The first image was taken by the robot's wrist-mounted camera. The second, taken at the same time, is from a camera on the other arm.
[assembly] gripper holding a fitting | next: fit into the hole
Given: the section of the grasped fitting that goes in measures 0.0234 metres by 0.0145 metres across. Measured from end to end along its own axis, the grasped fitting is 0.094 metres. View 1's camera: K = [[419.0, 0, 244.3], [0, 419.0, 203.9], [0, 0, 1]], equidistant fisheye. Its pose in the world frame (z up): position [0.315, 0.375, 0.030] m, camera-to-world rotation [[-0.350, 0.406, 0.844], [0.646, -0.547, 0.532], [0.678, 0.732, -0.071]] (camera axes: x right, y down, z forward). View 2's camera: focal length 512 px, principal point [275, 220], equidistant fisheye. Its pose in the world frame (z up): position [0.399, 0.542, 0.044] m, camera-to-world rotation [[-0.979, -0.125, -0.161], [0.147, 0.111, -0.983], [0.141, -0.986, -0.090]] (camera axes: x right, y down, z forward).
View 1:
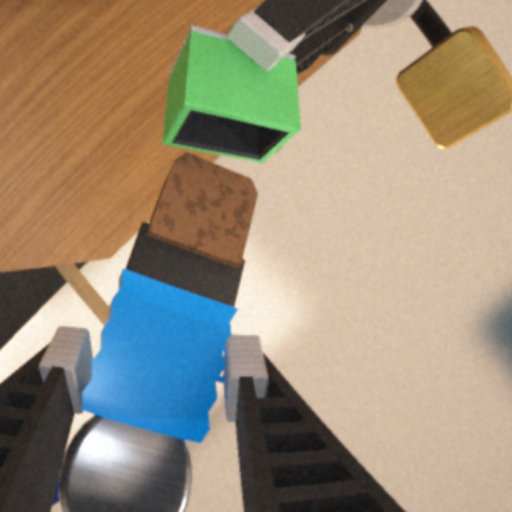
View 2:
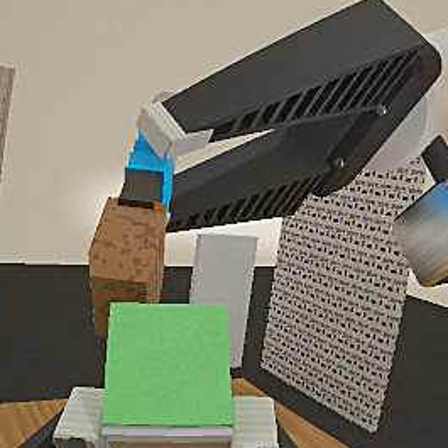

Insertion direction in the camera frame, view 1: [0.00, -0.94, 0.35]
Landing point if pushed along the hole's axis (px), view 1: [213, 155]
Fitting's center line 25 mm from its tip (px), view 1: [187, 257]
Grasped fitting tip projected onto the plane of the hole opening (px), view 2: [117, 336]
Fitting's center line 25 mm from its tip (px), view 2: [136, 238]
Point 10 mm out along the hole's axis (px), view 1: [228, 172]
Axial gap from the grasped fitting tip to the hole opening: 0.6 cm
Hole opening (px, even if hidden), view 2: [170, 337]
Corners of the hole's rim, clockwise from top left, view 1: [193, 112], [285, 133], [258, 158], [175, 142]

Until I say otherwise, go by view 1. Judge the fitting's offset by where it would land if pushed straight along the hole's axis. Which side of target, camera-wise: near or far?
Far.
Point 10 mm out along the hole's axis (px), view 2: [171, 296]
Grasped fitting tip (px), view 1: [212, 175]

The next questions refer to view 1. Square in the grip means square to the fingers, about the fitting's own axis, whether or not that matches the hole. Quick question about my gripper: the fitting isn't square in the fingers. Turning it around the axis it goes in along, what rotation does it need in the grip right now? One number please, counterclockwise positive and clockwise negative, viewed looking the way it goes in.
16°

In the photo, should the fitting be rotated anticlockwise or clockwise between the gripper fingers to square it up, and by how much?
It should be rotated 16° anticlockwise between the fingers.

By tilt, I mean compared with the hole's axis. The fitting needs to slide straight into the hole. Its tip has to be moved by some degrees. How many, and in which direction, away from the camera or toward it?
9 degrees, toward the camera.

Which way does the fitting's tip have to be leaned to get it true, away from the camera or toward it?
Toward
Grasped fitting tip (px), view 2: [119, 310]
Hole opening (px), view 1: [229, 137]
